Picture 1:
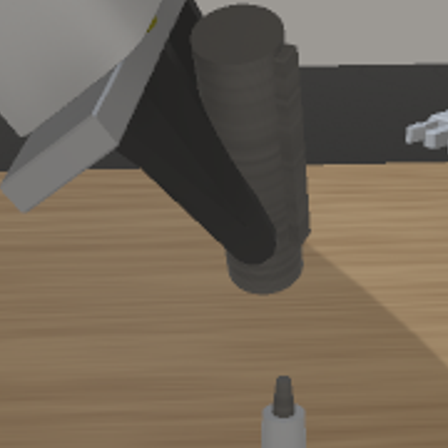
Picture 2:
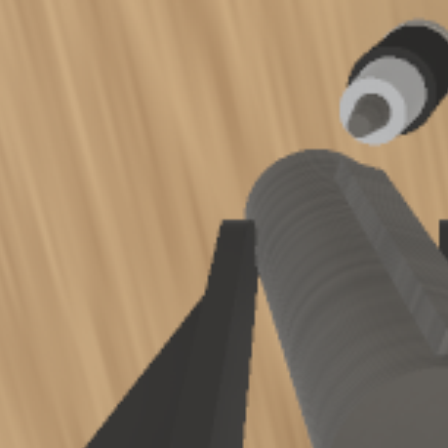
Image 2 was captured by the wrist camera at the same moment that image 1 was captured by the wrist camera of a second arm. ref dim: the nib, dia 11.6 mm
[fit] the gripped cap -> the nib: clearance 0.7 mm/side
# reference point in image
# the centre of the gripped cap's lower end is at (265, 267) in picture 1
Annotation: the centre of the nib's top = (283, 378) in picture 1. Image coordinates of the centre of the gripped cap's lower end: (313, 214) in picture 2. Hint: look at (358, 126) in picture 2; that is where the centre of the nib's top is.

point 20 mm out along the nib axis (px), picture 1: (283, 299)
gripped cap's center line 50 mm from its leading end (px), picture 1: (242, 72)
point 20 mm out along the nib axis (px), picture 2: (322, 164)
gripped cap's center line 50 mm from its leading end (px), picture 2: (408, 414)
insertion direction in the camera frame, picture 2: [0.16, -0.28, 0.95]
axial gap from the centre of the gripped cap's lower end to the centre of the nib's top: 27.9 mm
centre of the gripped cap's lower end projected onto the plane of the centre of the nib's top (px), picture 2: (365, 153)
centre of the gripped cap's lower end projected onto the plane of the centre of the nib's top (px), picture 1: (266, 379)
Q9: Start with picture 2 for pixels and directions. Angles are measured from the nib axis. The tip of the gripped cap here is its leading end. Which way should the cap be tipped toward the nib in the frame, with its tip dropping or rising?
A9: dropping
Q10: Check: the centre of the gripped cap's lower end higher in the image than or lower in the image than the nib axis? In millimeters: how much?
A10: lower, 4.0 mm
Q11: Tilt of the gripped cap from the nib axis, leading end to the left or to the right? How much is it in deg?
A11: left, 25°
